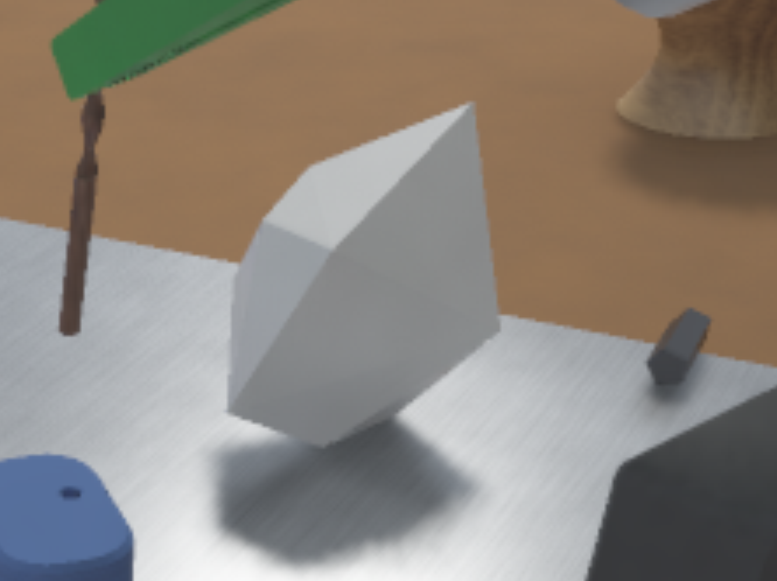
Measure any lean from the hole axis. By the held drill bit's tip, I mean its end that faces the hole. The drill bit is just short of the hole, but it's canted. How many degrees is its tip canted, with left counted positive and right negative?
+6°
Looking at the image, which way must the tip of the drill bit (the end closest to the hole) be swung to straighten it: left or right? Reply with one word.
right
